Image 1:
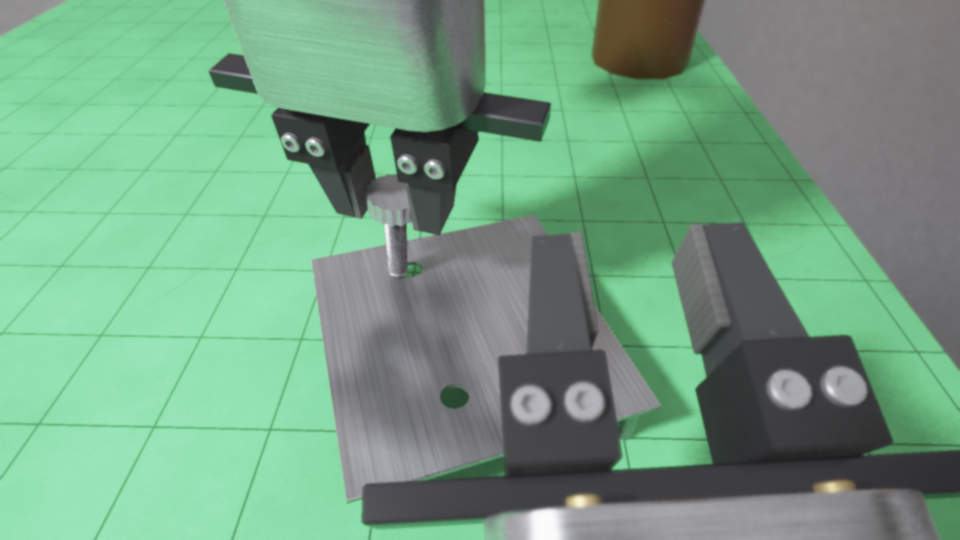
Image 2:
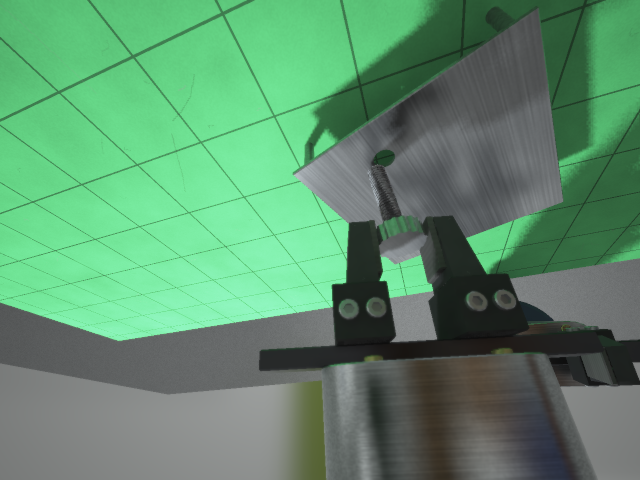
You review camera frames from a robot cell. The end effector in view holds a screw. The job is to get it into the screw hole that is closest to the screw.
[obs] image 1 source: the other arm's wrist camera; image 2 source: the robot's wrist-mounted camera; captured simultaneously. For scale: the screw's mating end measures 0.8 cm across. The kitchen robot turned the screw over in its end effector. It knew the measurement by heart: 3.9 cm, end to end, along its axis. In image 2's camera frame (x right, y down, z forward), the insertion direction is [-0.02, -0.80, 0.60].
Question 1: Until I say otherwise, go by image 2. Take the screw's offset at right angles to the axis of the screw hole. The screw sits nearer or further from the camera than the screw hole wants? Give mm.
Further, 2.9 mm.
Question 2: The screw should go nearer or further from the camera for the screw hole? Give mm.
Nearer, 2.9 mm.
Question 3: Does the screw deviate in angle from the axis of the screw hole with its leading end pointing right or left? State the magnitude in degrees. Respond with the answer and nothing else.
Left, 5°
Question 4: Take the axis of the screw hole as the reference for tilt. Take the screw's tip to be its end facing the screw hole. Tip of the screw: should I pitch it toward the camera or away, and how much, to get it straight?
Away, 6°
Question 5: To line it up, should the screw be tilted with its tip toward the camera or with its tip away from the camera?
Tilt it 6° with its tip away from the camera.
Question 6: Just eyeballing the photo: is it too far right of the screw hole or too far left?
It's too far left.
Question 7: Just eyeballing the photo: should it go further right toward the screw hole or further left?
It should go further right.
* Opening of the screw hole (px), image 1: [411, 269]
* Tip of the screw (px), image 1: [397, 269]
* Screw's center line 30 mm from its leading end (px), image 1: [395, 212]
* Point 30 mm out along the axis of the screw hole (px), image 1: [404, 207]
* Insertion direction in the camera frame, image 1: [0.00, 0.74, 0.68]
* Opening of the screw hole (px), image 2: [384, 158]
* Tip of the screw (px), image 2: [376, 170]
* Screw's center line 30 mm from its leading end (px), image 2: [394, 225]
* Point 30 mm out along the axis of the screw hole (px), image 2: [396, 209]
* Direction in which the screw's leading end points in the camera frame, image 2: [-0.14, -0.84, 0.53]
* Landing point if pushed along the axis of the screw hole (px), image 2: [375, 166]
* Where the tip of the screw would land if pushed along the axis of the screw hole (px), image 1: [398, 274]
